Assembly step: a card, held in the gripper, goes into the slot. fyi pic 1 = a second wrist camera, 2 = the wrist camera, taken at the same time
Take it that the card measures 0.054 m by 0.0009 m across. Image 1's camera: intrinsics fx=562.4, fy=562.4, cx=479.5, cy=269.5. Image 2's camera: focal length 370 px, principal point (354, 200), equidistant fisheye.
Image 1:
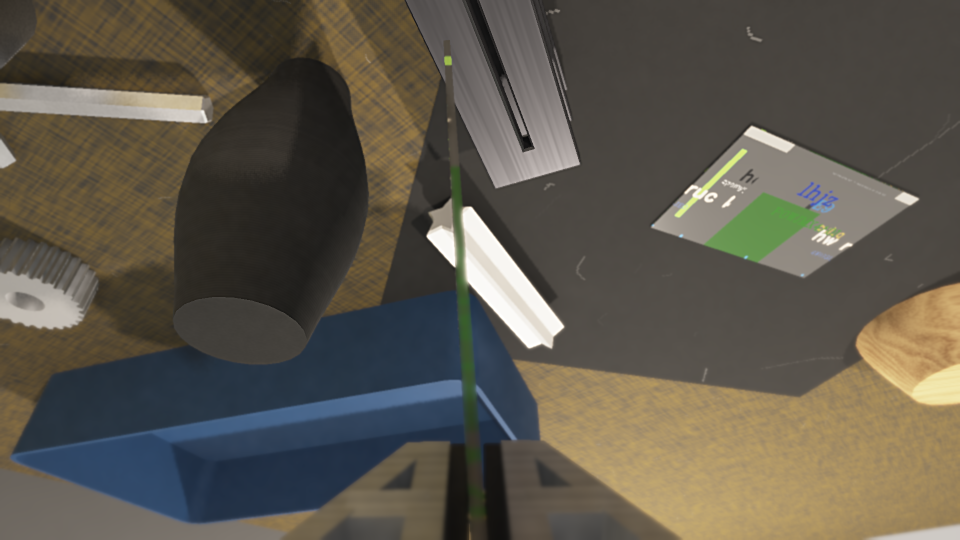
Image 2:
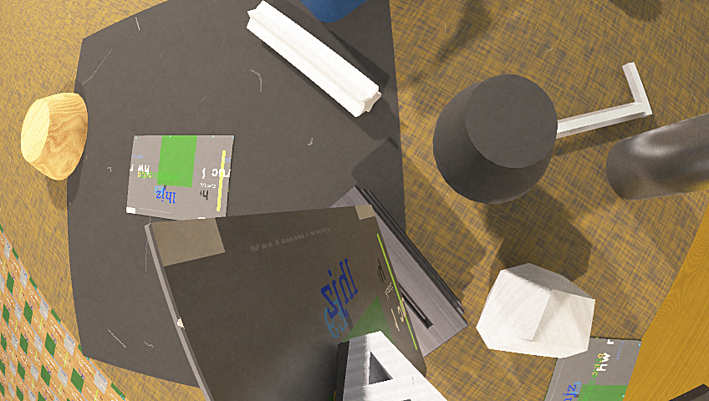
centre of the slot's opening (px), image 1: (492, 57)
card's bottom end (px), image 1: (453, 185)
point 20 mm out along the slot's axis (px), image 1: (495, 112)
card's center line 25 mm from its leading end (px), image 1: (460, 298)
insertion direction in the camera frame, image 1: [-0.02, -0.78, 0.62]
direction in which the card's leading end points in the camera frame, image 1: [-0.07, -0.77, 0.64]
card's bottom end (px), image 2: (399, 290)
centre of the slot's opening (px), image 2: (389, 276)
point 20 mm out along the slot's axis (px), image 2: (382, 285)
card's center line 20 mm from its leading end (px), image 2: (388, 309)
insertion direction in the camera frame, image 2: [0.20, 0.03, 0.98]
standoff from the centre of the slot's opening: 40.7 mm
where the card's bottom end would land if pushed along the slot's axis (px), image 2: (407, 269)
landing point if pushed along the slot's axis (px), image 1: (455, 58)

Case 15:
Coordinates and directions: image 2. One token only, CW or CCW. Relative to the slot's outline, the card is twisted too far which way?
CW

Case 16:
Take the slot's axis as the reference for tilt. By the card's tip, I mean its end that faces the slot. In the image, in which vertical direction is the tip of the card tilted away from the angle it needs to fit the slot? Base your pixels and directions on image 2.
Up

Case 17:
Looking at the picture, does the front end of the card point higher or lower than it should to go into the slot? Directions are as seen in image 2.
higher

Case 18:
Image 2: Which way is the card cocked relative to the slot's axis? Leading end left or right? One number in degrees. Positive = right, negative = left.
2.5

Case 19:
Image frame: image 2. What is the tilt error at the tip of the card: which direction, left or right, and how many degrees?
Right, 2.5°

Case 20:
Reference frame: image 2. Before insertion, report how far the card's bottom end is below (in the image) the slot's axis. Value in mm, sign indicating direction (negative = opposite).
-2.9

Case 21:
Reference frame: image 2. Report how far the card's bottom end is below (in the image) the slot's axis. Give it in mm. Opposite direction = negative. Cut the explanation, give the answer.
-2.9

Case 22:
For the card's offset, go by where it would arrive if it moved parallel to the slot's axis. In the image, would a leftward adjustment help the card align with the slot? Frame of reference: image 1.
No

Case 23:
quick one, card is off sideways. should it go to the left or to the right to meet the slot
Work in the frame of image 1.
to the right
